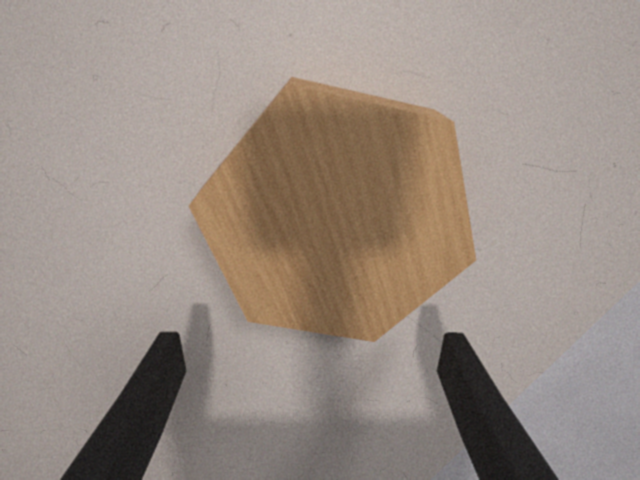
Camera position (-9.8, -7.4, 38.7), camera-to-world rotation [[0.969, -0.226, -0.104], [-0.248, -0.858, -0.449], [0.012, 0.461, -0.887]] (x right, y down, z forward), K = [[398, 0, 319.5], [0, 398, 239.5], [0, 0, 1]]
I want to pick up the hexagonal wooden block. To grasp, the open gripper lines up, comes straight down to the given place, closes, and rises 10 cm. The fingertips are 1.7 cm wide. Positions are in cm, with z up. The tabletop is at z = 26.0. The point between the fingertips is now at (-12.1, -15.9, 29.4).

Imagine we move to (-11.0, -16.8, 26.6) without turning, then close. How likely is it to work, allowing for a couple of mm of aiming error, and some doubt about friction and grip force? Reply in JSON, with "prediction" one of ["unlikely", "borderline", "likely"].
{"prediction": "borderline"}

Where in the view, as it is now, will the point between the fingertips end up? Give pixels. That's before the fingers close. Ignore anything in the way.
(348, 313)

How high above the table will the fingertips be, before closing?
0.6 cm

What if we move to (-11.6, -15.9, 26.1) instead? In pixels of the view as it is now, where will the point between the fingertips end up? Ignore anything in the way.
(326, 289)

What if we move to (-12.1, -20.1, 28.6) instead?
(341, 421)

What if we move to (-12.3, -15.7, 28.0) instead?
(306, 320)
